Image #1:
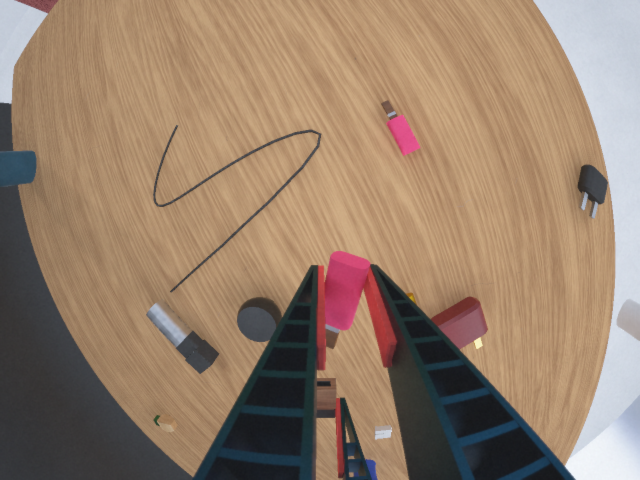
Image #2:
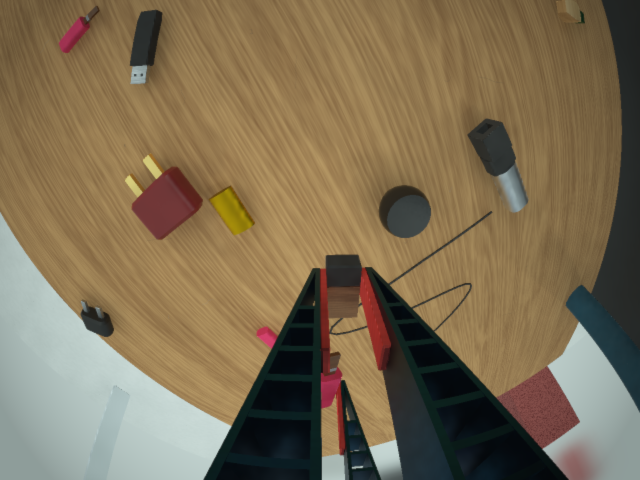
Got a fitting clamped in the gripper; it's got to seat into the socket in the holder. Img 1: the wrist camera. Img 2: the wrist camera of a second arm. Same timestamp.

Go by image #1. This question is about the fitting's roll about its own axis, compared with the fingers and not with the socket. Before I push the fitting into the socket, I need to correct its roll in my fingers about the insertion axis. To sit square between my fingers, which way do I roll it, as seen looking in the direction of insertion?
Counterclockwise
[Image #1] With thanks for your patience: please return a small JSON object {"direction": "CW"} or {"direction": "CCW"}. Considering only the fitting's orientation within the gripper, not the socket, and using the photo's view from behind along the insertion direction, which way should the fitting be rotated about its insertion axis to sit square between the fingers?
{"direction": "CCW"}
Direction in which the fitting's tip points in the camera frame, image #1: [-0.17, 0.91, 0.37]
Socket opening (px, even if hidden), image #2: (340, 311)
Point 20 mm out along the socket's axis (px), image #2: (339, 343)
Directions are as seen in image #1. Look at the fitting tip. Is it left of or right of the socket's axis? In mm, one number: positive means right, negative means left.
1.9
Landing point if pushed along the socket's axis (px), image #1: (327, 385)
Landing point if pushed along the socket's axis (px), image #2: (336, 313)
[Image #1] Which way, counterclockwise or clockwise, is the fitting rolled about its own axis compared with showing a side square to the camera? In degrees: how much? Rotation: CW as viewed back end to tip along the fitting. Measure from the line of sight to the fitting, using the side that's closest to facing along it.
Unclear from this view: somewhere between 29° clockwise and 1° clockwise. A closer look or another angle would help.
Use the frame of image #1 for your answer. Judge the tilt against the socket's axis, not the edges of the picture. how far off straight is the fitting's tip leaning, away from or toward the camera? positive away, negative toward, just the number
+6°
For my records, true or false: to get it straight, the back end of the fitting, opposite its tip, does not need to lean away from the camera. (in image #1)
False
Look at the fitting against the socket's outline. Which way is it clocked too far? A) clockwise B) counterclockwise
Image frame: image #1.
A
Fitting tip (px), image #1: (328, 345)
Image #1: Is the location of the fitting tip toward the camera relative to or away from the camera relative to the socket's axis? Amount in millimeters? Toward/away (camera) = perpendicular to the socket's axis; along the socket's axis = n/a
Toward, 1.5 mm
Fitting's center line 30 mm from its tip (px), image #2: (323, 391)
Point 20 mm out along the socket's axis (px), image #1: (323, 352)
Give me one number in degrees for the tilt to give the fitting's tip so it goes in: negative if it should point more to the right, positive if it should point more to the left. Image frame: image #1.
-10°
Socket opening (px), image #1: (323, 383)
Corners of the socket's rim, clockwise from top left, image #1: (316, 381), (330, 381), (330, 385), (316, 386)
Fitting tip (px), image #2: (334, 354)
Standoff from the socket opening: 25.5 mm
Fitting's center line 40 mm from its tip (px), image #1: (350, 260)
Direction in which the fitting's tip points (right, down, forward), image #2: [0.17, -0.92, -0.34]
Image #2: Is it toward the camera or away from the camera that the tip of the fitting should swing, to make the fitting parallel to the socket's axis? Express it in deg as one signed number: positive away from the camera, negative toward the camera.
-7
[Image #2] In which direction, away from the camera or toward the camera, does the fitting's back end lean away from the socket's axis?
Toward
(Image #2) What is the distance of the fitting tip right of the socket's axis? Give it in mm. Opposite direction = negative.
-1.7
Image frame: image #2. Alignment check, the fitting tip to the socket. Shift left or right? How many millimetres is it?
Right, 1.7 mm
